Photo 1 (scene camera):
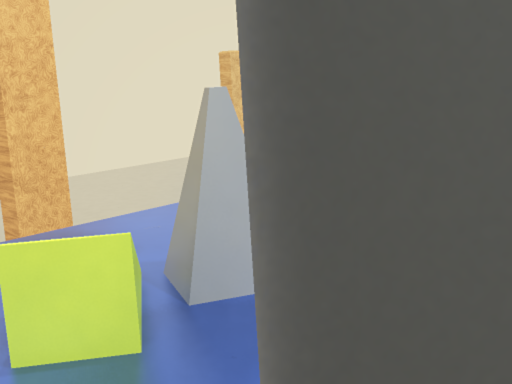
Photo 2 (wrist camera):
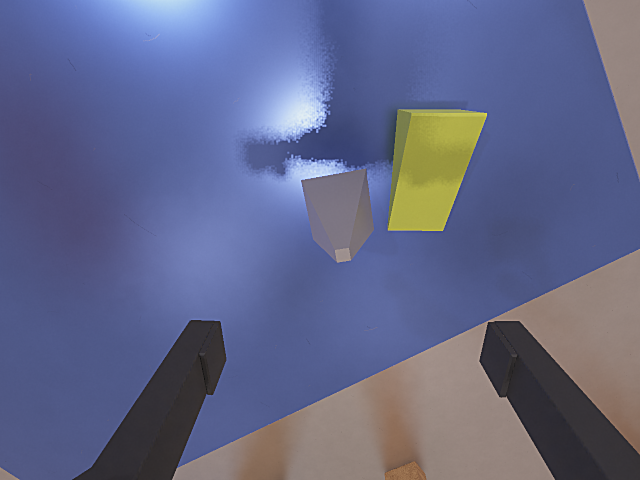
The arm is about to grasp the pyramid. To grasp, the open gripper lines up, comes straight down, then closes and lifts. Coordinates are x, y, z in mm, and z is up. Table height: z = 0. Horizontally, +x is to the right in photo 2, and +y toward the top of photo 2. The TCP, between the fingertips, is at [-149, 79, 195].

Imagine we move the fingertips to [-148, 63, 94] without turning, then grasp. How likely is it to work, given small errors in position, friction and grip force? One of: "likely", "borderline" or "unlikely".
likely

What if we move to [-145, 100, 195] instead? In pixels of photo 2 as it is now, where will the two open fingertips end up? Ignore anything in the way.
[227, 286] and [507, 286]

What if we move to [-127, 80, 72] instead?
[307, 215] and [438, 215]
